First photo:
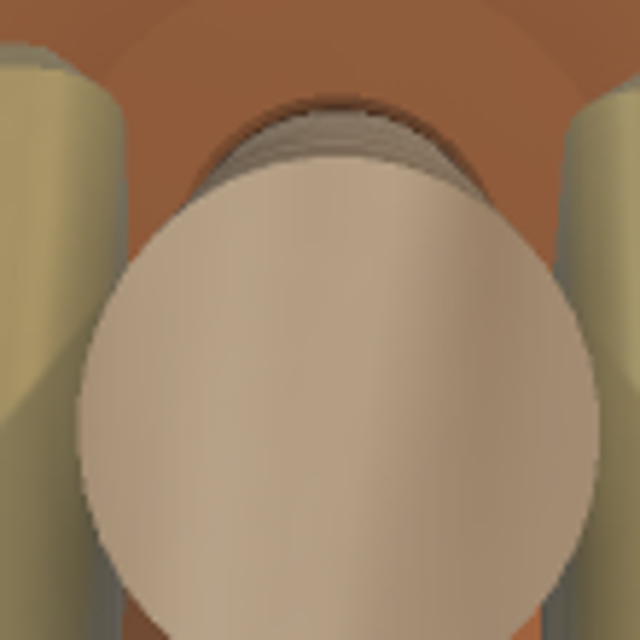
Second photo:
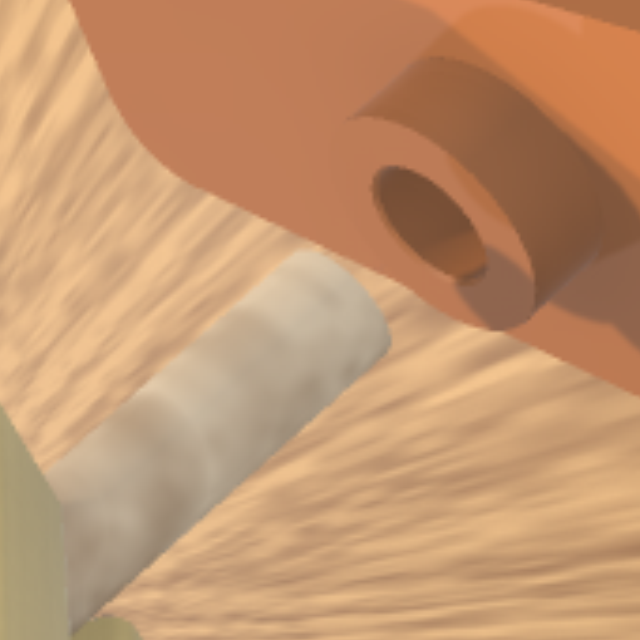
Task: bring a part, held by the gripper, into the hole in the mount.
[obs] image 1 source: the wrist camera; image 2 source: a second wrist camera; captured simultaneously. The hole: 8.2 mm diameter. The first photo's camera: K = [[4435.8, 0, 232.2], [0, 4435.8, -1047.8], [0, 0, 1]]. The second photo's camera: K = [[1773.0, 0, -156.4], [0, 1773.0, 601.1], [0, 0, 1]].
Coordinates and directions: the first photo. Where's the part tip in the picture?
(338, 278)
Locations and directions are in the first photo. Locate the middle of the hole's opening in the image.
(337, 269)
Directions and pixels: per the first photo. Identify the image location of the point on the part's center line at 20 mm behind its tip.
(338, 330)
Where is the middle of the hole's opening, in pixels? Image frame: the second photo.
(428, 226)
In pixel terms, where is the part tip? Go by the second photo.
(339, 303)
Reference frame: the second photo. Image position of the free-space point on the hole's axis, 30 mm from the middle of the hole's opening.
(44, 568)
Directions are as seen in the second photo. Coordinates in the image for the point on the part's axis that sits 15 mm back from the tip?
(148, 473)
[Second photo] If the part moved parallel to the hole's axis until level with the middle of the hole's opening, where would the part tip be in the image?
(426, 226)
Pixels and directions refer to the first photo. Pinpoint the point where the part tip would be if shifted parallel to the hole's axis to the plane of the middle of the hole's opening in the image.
(338, 264)
